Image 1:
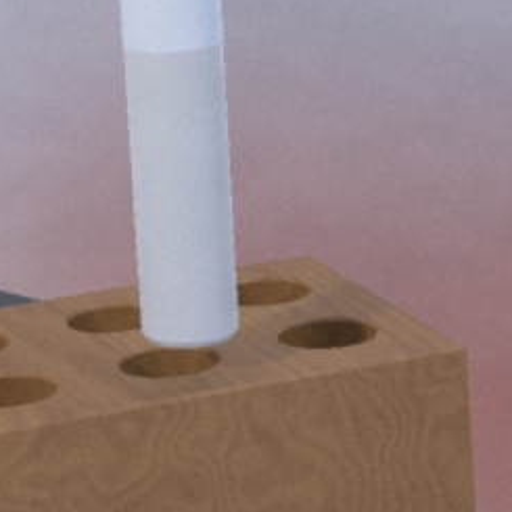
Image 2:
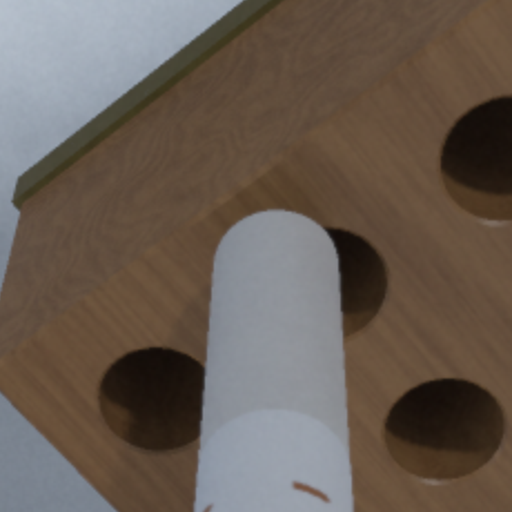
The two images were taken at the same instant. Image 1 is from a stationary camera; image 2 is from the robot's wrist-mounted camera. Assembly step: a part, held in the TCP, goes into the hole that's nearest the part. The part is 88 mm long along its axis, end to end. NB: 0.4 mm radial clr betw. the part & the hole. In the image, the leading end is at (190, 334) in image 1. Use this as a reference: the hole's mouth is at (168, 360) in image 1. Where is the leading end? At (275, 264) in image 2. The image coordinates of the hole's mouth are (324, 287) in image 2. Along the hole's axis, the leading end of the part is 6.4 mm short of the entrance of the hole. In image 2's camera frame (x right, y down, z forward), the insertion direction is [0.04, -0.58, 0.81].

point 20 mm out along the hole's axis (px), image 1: (157, 232)
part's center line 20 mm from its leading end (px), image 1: (182, 202)
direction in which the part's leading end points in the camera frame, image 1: [0.09, 0.96, 0.25]
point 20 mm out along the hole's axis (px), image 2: (331, 372)
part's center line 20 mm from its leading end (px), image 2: (275, 350)
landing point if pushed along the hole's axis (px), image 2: (274, 239)
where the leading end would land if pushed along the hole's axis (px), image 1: (193, 375)

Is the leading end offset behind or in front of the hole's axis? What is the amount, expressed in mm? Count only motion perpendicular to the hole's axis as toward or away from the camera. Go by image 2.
6.7 mm in front

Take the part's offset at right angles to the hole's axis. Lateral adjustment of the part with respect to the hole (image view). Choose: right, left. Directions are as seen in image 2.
Right

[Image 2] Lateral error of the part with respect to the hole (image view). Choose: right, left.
Left

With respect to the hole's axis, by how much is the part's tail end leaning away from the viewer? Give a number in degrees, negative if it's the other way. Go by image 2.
0

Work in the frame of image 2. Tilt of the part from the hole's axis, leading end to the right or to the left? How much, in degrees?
1 degree right
